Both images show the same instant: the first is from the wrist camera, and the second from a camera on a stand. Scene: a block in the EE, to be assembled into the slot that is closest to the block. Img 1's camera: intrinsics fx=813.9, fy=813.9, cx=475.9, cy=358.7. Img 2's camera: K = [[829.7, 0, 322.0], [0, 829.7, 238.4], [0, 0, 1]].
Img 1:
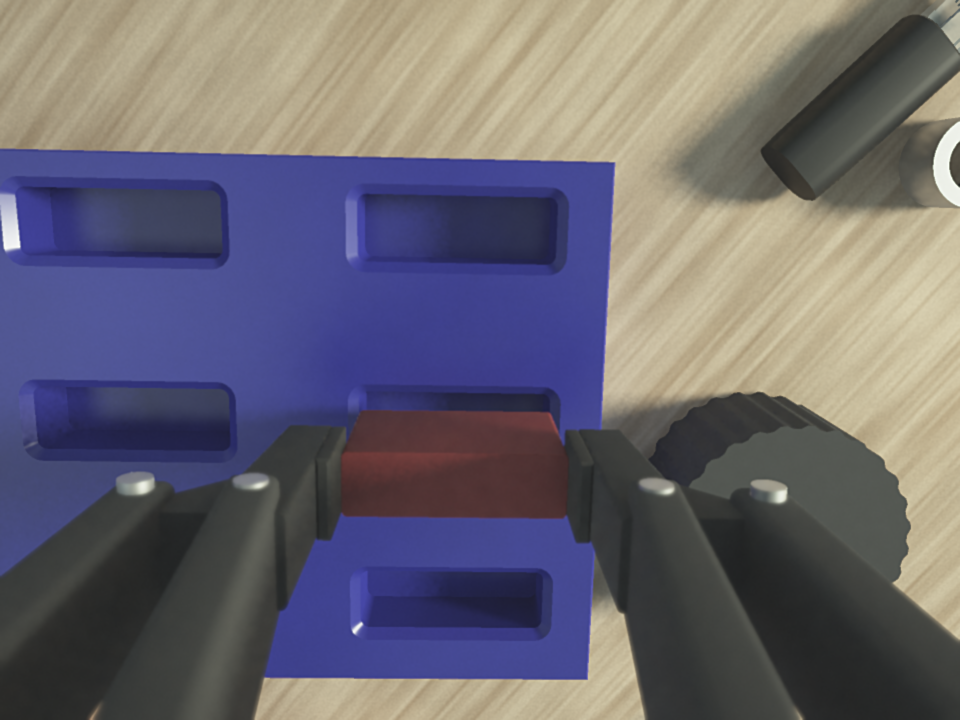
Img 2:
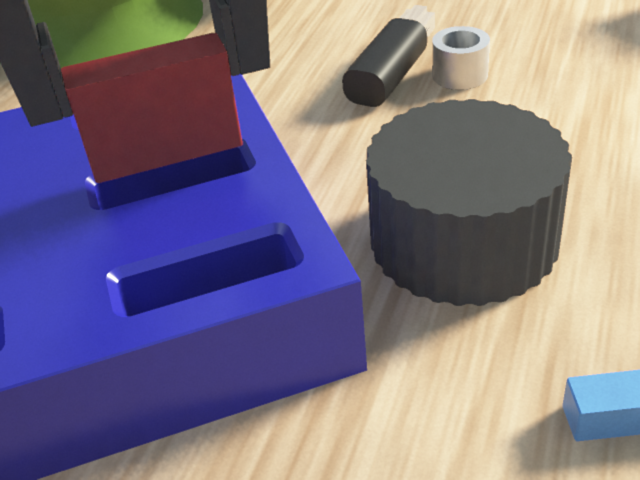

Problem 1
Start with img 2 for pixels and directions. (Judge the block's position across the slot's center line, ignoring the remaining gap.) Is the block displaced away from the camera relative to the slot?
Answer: No

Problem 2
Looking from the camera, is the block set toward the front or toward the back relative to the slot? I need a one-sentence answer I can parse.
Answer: It is set toward the front.

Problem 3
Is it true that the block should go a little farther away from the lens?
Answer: Yes
